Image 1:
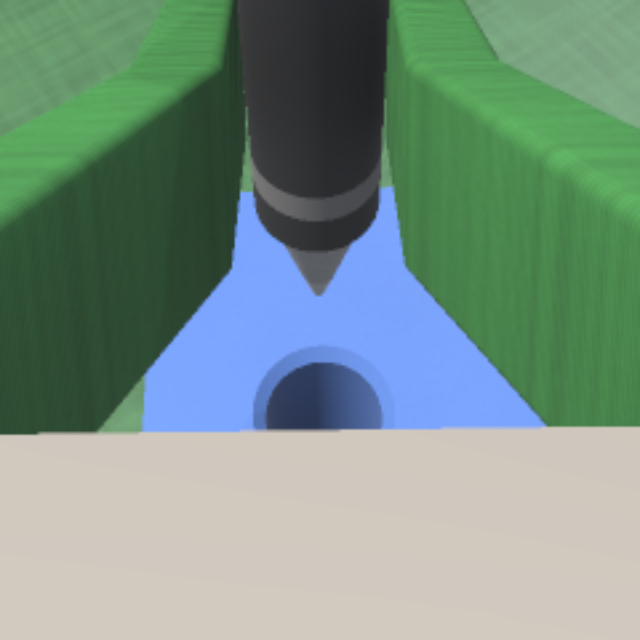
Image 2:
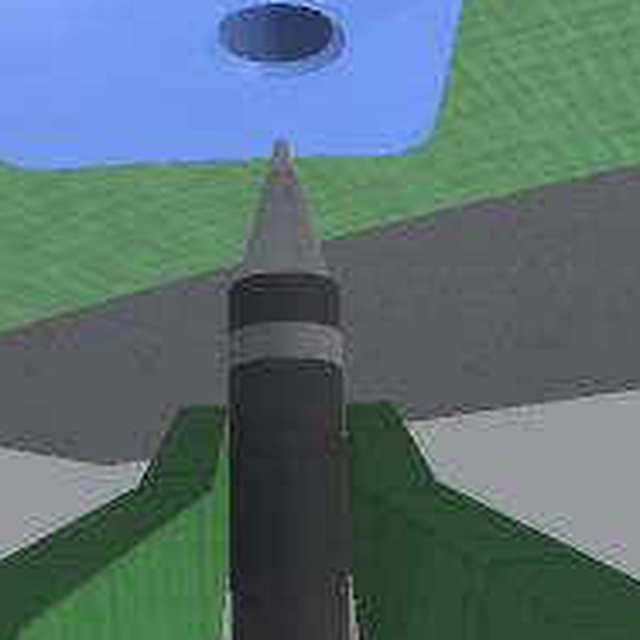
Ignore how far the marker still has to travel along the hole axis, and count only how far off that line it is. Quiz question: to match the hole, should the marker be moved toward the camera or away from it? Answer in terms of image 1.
Toward it
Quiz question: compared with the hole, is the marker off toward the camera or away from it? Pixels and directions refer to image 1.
Away from it
